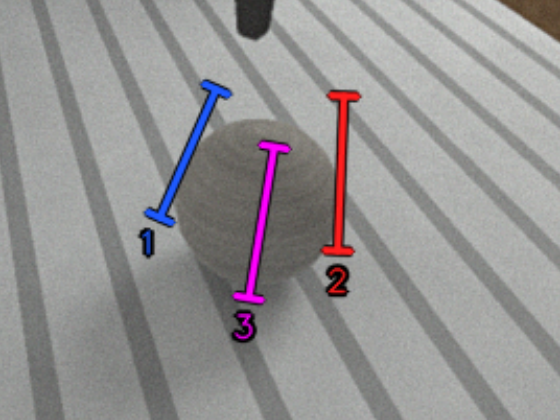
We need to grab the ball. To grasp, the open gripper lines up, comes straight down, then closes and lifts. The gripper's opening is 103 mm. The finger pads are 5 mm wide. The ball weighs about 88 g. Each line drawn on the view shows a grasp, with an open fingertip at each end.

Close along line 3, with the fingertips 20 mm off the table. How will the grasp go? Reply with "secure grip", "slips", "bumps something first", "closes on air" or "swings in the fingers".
secure grip
